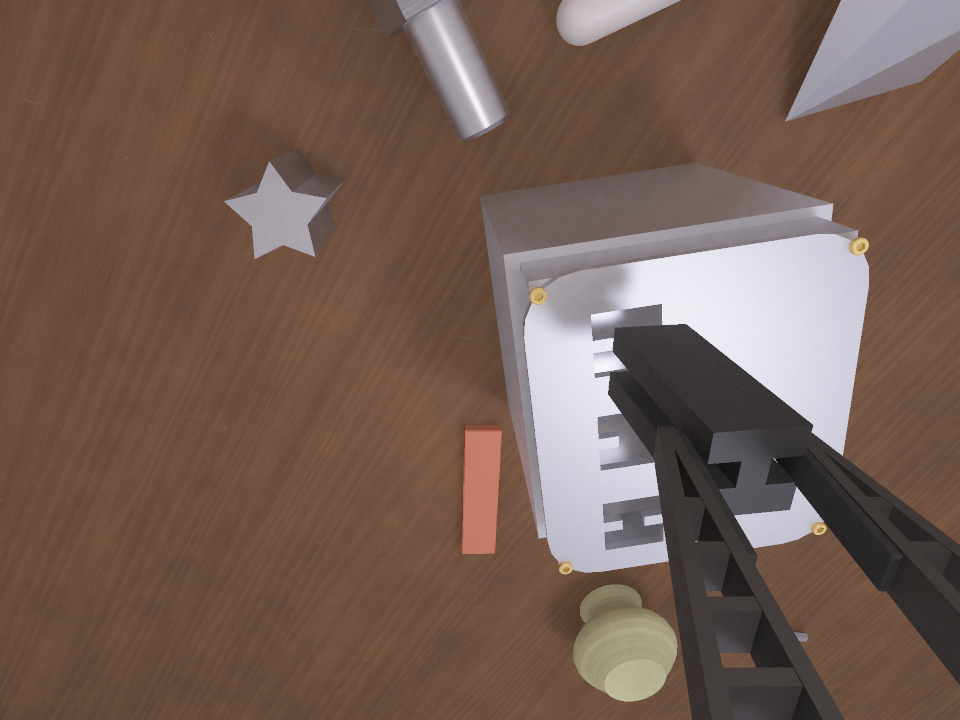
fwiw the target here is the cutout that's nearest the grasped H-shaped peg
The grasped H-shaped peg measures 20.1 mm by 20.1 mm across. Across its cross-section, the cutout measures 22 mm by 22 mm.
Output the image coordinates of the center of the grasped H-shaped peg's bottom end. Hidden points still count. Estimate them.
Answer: (646, 359)

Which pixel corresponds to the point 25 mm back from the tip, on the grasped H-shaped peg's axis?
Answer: (687, 403)

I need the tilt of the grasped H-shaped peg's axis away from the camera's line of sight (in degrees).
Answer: 34

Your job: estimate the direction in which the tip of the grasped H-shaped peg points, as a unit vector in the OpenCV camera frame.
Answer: [-0.14, -0.42, 0.90]

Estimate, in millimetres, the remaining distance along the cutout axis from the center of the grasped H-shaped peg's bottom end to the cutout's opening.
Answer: 22.7 mm

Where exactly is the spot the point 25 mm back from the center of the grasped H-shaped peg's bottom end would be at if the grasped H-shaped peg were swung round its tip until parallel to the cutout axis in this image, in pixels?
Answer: (680, 404)

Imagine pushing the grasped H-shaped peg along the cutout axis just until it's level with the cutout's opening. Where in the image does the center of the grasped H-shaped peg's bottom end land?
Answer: (622, 328)

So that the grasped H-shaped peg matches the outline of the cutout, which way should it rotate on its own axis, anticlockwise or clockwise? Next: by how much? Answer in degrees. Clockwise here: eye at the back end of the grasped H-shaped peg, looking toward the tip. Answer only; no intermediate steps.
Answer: 8 deg anticlockwise

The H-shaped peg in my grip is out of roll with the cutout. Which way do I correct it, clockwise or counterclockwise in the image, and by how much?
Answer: Counterclockwise, by 8°.

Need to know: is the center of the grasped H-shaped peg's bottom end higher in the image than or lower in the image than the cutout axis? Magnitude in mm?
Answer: 4.5 mm higher

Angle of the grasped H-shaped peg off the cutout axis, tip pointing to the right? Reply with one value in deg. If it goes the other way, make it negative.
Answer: -4
